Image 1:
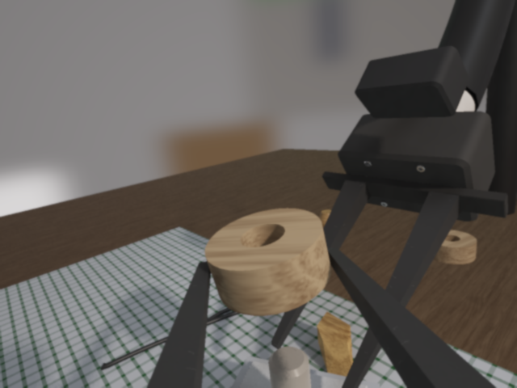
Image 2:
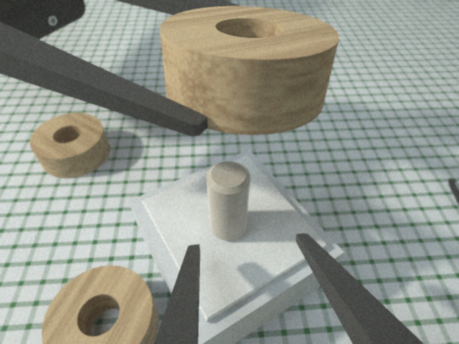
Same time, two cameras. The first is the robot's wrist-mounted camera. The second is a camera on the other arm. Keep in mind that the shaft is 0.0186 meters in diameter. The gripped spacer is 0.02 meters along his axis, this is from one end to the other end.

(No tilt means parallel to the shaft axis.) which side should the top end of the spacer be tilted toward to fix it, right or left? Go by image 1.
right
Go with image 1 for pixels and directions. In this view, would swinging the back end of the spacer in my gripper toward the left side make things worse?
Yes
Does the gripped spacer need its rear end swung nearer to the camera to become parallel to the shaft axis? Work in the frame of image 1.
no
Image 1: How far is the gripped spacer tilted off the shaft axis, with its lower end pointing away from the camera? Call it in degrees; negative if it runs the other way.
+5
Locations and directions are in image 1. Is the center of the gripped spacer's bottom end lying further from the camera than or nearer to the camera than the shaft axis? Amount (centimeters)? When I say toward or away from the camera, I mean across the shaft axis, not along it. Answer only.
further, 0.44 cm
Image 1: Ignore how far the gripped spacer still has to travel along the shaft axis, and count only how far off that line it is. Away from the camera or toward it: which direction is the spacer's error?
Away from the camera.
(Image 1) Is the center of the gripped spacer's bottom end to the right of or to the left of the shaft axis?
left
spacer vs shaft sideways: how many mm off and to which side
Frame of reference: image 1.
2.7 mm, left
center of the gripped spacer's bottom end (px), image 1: [273, 275]
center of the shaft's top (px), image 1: [288, 357]
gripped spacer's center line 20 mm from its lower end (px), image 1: [262, 235]
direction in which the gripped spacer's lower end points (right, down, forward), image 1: [0.25, 0.91, 0.32]
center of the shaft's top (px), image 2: [228, 173]
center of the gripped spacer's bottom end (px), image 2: [245, 93]
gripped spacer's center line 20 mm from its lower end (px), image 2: [249, 28]
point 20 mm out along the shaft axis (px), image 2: [228, 138]
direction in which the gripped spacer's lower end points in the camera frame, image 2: [-0.04, 0.77, 0.64]
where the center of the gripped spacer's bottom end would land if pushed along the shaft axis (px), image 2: [240, 174]
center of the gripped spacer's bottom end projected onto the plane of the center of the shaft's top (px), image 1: [281, 351]
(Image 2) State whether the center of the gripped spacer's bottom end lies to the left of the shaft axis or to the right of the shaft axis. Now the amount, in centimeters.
right, 0.52 cm
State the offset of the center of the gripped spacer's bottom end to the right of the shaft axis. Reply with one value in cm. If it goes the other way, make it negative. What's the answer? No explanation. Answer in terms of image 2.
+0.52
